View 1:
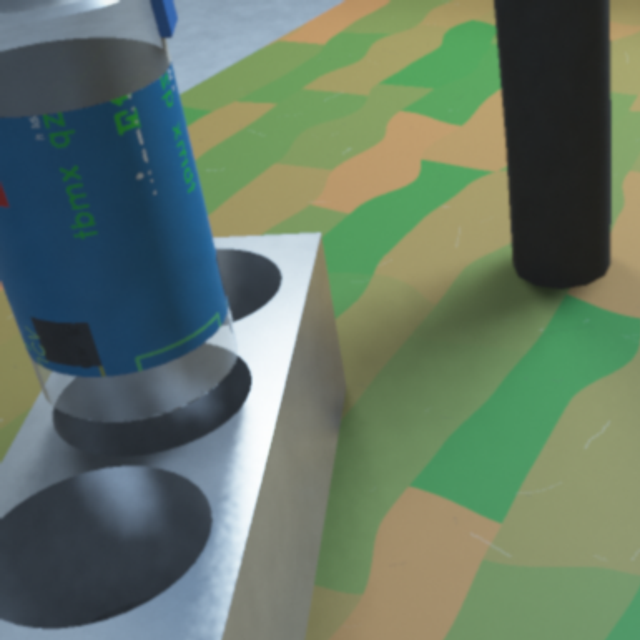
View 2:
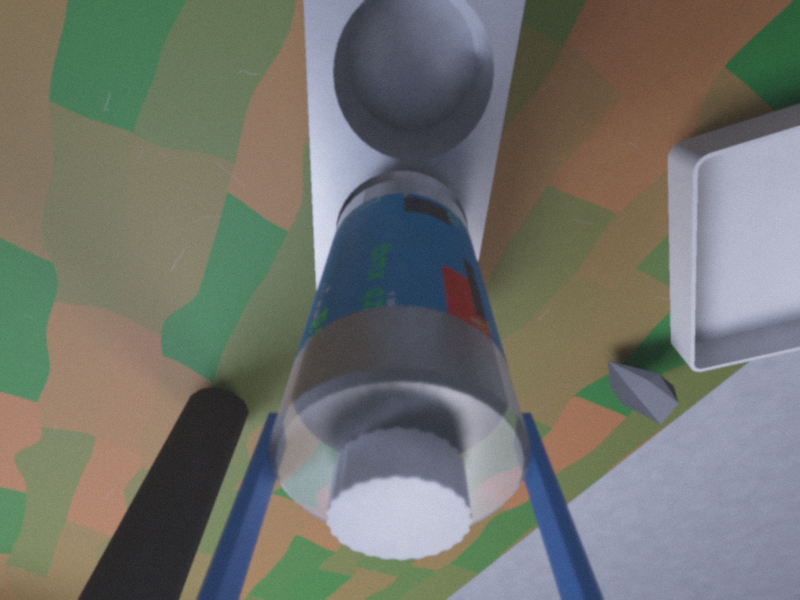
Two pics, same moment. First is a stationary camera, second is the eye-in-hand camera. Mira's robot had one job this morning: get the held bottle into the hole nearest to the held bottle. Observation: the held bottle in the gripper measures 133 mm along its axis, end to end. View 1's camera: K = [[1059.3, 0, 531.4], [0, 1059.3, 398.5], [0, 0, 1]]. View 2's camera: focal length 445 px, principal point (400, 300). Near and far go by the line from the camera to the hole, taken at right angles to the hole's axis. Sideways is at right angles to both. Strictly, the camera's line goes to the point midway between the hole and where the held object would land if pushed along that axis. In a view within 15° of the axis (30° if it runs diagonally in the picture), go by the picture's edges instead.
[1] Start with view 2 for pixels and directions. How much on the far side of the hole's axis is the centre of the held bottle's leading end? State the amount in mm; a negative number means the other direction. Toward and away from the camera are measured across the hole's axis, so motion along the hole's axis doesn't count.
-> -2.3

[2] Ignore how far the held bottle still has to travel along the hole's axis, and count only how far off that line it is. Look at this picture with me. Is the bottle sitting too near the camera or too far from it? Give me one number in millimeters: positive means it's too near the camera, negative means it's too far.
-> +2.3 mm
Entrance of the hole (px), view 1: (154, 394)
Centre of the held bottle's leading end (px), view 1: (143, 368)
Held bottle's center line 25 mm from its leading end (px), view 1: (123, 301)
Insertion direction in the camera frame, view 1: [0.03, 0.80, 0.60]
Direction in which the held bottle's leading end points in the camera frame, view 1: [0.03, 0.80, 0.60]
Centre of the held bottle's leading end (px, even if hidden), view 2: (402, 243)
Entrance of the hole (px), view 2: (401, 236)
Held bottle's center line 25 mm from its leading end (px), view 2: (401, 270)
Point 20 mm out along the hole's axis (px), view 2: (401, 255)
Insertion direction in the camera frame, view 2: [0.01, -0.55, 0.84]
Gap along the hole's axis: 12.3 mm
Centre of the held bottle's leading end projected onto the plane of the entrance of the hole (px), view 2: (402, 232)
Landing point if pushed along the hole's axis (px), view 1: (152, 398)
